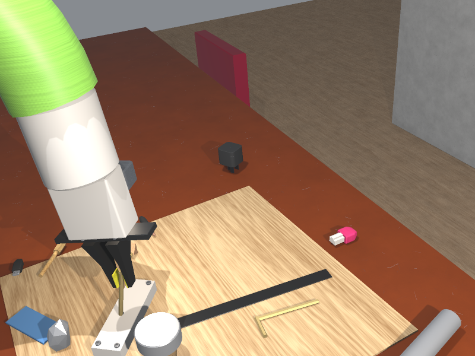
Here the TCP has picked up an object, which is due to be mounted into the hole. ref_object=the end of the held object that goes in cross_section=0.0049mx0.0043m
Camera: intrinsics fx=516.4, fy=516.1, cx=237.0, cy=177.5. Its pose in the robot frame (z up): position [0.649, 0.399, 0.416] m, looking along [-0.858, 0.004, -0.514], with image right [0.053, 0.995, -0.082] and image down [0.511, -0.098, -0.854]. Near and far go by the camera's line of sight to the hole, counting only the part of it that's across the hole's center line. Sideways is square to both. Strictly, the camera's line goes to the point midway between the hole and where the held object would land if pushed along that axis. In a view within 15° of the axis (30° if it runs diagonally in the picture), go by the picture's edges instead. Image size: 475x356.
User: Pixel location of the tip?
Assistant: [120, 314]

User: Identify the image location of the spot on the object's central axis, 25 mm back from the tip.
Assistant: [120, 300]

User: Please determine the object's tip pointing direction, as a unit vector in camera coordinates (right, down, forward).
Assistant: [-0.15, 0.76, 0.63]

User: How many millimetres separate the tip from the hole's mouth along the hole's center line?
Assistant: 0.7 mm

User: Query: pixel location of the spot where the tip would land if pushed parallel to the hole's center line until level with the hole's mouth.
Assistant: [120, 314]

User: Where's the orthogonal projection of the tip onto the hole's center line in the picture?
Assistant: [121, 312]

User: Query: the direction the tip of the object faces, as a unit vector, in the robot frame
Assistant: [-0.16, -0.23, -0.96]

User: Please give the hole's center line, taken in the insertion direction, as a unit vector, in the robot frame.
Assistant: [0.00, 0.00, -1.00]

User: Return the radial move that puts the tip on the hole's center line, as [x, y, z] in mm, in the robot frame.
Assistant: [-2.3, 0.5, 0.0]

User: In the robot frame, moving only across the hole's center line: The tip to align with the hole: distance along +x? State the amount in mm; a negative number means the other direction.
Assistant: -2.3

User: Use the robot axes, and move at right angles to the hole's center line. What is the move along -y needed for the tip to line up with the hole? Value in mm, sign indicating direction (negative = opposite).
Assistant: -0.5

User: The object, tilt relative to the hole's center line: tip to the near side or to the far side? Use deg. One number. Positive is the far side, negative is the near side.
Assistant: 13

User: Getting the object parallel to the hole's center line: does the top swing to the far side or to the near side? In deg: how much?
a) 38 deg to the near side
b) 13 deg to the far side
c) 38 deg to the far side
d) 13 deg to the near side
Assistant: b

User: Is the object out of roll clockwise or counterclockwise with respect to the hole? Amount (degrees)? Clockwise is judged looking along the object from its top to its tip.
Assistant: Hard to tell from this view: somewhere between 22 deg clockwise and 52 deg counterclockwise. A closer look or another angle would help.

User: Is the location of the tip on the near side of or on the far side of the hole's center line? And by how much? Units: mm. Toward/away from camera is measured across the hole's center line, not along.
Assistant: 2.0 mm to the near side

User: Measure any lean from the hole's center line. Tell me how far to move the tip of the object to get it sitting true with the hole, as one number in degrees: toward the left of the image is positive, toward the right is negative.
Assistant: -9°
